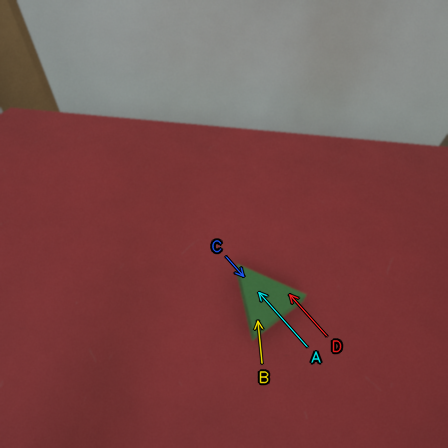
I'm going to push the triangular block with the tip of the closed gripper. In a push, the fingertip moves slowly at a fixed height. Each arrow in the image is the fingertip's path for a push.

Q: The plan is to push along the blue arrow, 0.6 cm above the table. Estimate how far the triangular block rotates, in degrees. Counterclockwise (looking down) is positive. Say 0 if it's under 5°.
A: 0
